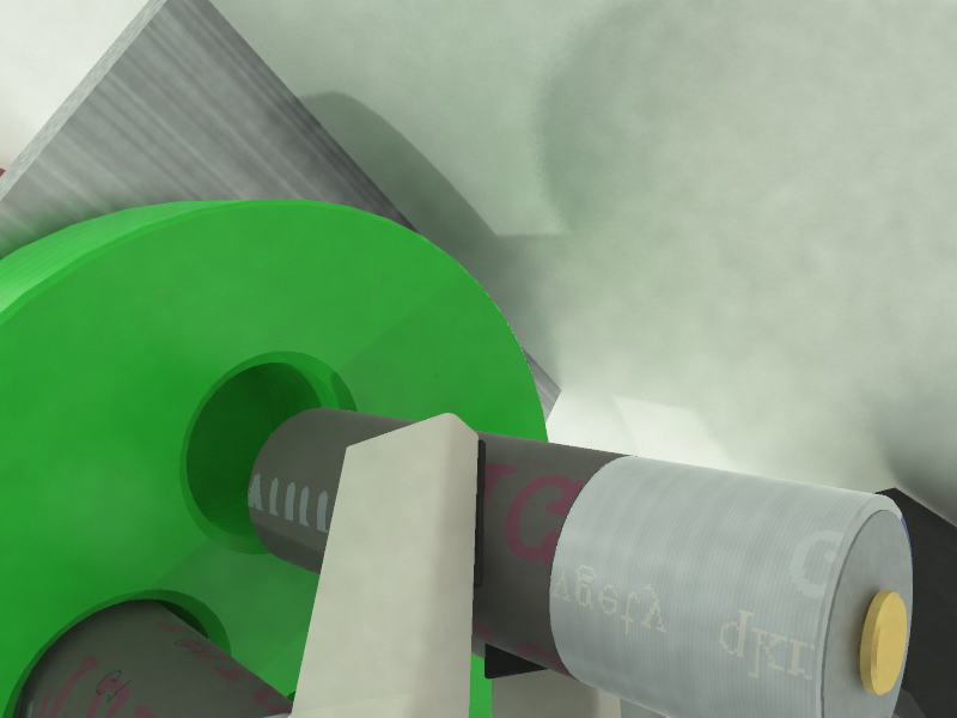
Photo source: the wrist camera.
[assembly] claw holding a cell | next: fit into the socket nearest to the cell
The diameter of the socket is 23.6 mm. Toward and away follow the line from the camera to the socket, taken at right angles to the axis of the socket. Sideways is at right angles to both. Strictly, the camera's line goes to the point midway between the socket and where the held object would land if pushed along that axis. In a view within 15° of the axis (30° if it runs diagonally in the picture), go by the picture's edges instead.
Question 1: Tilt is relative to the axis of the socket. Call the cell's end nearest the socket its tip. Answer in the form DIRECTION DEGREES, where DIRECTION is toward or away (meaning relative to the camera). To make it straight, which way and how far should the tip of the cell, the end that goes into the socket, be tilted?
toward 2

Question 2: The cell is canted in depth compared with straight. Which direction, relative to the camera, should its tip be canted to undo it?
Toward the camera

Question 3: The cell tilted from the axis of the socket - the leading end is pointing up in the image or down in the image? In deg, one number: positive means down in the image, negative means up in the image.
+4

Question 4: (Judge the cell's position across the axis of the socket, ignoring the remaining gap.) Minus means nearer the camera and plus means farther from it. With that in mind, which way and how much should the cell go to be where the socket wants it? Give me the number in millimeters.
-5.9 mm

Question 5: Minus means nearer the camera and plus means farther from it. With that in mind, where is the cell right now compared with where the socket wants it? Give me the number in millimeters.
+5.9 mm

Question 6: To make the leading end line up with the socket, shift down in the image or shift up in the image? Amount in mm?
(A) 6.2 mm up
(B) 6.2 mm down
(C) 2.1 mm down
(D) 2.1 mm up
D

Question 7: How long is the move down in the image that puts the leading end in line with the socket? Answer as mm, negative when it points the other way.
-2.1

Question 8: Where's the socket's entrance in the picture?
(278, 452)

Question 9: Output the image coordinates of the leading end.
(317, 485)

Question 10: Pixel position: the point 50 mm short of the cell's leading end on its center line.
(638, 574)

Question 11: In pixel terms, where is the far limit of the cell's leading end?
(372, 505)

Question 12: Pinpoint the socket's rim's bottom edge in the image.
(241, 539)

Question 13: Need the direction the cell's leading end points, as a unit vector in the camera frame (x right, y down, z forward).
[-0.72, -0.05, 0.69]

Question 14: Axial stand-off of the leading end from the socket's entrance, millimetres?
2.6 mm

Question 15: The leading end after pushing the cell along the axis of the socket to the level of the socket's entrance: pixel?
(305, 480)

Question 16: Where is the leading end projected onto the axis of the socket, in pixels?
(289, 457)

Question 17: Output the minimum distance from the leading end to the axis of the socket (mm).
6.3 mm
